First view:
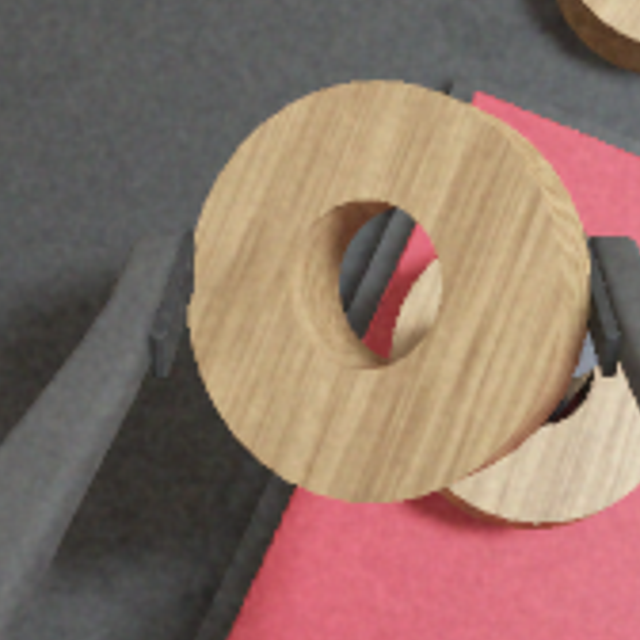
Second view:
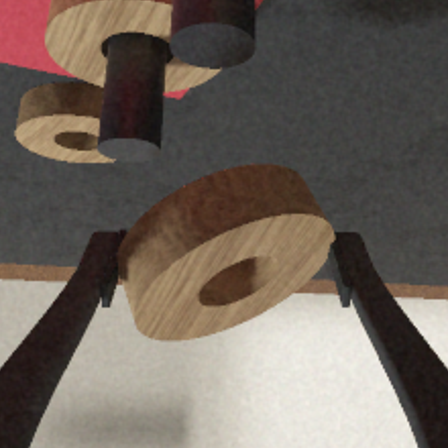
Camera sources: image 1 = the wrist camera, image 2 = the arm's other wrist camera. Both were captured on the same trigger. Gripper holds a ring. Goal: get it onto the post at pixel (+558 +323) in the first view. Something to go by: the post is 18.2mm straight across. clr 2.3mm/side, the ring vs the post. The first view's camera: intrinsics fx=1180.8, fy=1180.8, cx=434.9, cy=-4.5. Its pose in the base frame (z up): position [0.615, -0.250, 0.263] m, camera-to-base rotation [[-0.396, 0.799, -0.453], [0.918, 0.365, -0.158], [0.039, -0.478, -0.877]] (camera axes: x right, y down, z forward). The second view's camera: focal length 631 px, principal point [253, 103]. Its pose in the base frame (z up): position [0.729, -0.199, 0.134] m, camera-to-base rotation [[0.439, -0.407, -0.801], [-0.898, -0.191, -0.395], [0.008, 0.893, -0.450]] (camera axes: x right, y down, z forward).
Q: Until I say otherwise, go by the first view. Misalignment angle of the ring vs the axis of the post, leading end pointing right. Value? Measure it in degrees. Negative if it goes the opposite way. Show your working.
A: Leading end at [408, 283]
10 mm back along its center line: [381, 283]
If it were straight, that would be at [409, 264]
The difference has a component of 27.4 px left
At about 7.03 px/mm, that's 27.4 / 7.03 = 3.9 mm
Its rear end leans asin(3.9 / 10) = 23° that way, so its leading end points right
Answer: 23
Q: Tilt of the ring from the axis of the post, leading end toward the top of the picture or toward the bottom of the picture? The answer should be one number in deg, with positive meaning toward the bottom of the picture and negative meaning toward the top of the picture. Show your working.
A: Leading end at [408, 283]
10 mm back along its center line: [381, 283]
If it were straight, that would be at [409, 264]
The difference has a component of 16.8 px toward the bottom of the picture
At about 6.96 px/mm, that's 16.8 / 6.96 = 2.4 mm
Its rear end leans asin(2.4 / 10) = 14° that way, so its leading end points toward the top of the picture
Answer: -14
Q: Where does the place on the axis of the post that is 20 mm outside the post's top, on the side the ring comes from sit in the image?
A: [575, 292]
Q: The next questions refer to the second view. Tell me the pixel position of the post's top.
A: [129, 150]
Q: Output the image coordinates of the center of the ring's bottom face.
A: [216, 231]
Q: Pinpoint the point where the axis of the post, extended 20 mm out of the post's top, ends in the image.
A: [123, 217]
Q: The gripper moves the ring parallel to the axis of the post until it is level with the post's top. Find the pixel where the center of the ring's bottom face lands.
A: [217, 151]
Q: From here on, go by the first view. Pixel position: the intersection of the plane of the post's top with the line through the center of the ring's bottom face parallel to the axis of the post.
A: [405, 320]
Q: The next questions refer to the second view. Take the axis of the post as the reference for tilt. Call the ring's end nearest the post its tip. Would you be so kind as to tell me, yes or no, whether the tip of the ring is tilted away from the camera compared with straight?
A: Yes
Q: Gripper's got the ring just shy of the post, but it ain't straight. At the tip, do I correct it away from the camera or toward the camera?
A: Toward
